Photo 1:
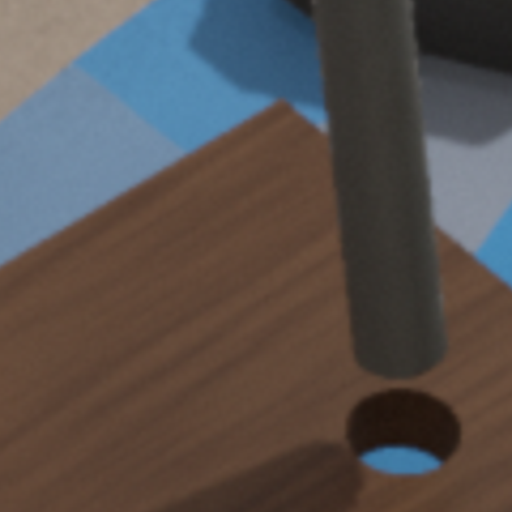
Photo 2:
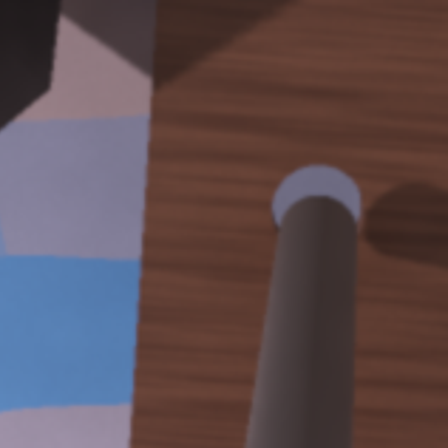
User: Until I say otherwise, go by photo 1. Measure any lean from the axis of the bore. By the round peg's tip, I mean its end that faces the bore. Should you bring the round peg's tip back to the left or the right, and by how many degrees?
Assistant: The left, 9°

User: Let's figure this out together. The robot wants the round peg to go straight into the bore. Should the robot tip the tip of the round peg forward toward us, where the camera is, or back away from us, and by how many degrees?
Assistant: Back away from us, 12 degrees.

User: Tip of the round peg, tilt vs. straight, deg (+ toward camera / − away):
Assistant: 12°

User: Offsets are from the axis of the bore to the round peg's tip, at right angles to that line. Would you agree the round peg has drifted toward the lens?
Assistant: No

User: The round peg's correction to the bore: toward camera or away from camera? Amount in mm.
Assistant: Toward camera, 0.6 mm.

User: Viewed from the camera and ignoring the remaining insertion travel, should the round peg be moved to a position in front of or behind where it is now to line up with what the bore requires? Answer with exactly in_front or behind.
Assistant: in_front
